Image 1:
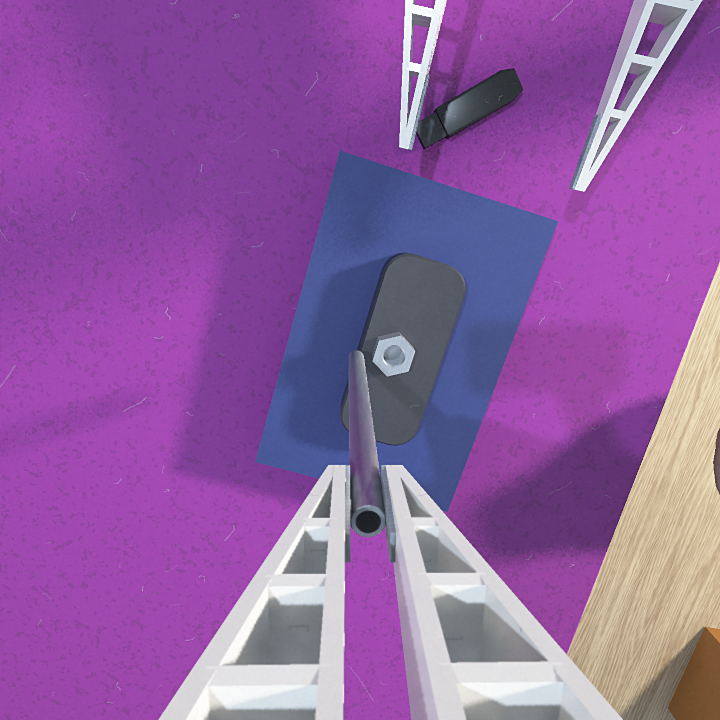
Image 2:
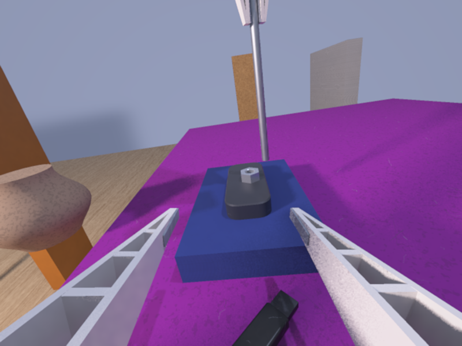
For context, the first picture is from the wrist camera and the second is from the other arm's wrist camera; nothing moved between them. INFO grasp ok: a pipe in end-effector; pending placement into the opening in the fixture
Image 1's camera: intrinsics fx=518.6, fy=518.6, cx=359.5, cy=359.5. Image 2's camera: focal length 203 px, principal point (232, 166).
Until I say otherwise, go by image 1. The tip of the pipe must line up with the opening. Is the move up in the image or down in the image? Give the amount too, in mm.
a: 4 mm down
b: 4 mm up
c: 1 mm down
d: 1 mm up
c
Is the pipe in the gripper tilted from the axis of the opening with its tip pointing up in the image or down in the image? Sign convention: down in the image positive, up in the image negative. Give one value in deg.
0.2
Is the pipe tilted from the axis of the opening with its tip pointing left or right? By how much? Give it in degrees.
left, 0.1°
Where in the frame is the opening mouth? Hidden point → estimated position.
(393, 356)
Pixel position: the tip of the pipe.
(356, 358)
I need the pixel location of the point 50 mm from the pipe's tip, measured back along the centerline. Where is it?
(358, 394)
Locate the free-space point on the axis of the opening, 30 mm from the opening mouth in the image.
(400, 375)
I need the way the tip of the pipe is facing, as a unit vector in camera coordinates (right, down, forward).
[-0.03, -0.25, 0.97]
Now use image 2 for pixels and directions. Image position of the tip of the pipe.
(265, 159)
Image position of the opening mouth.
(249, 171)
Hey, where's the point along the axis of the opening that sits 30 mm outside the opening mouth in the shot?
(246, 141)
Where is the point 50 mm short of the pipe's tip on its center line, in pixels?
(261, 106)
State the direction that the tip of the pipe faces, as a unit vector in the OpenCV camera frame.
[0.14, 0.92, 0.37]
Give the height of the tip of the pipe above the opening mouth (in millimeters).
8 mm
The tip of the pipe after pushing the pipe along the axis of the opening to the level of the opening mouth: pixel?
(266, 167)
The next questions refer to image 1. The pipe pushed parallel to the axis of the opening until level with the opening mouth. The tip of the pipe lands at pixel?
(355, 353)
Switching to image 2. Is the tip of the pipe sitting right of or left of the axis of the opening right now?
right
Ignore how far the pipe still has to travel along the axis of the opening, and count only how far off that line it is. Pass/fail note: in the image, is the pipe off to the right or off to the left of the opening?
Off to the right
